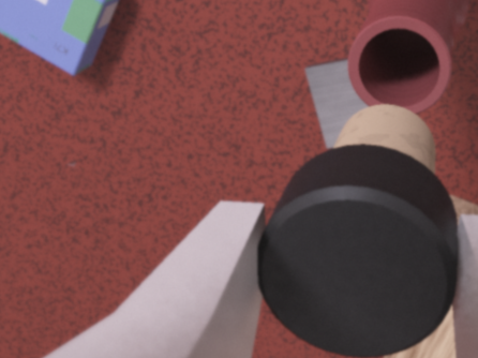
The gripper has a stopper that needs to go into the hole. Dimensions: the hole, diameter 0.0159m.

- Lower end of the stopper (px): (386, 150)
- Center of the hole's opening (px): (398, 68)
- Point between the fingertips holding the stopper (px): (360, 243)
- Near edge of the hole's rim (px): (409, 29)
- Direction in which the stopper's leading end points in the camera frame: [0.12, -0.43, 0.89]
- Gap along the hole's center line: 37.7 mm
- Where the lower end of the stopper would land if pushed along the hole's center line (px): (405, 73)
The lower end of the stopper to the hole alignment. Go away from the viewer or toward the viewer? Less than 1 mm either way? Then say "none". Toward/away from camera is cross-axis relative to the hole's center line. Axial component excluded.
none
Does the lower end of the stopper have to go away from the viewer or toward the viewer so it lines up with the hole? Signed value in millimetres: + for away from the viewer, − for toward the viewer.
-0.6
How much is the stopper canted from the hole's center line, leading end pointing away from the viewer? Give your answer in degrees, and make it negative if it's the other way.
0.0
